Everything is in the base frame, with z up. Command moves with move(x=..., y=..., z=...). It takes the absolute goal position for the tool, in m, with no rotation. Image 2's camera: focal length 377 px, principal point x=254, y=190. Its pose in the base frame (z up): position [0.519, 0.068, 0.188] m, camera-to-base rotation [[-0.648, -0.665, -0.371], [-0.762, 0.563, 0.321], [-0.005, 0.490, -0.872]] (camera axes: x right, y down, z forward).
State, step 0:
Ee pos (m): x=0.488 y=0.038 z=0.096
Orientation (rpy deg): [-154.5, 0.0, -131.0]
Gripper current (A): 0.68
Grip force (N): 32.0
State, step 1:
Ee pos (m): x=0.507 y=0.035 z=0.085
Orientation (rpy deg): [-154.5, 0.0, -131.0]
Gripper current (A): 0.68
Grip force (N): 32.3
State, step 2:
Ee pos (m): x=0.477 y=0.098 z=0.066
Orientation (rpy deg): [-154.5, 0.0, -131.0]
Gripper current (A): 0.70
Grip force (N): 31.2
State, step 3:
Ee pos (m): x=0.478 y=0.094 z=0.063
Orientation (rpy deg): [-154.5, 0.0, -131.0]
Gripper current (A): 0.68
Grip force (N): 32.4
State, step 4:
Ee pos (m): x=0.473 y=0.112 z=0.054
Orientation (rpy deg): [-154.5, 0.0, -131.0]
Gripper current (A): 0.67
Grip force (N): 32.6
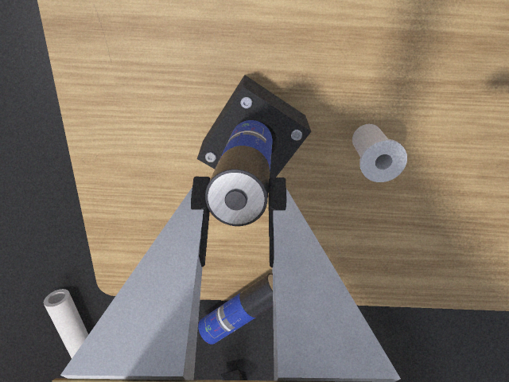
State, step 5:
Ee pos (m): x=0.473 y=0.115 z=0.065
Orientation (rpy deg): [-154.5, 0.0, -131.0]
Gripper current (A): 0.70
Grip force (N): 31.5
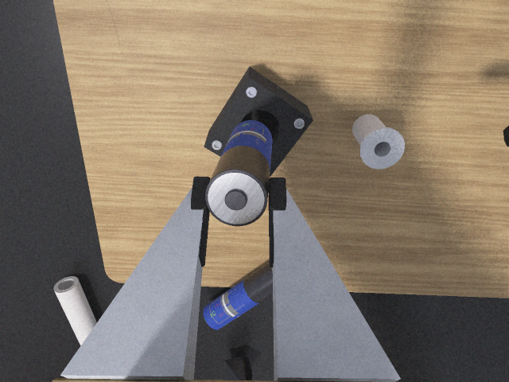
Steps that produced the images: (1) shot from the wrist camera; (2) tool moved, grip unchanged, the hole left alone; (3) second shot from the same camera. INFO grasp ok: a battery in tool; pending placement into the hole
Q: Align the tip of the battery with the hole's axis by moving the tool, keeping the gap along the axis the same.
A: move(x=0.469, y=0.113, z=0.065)

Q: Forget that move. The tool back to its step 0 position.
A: move(x=0.488, y=0.038, z=0.096)
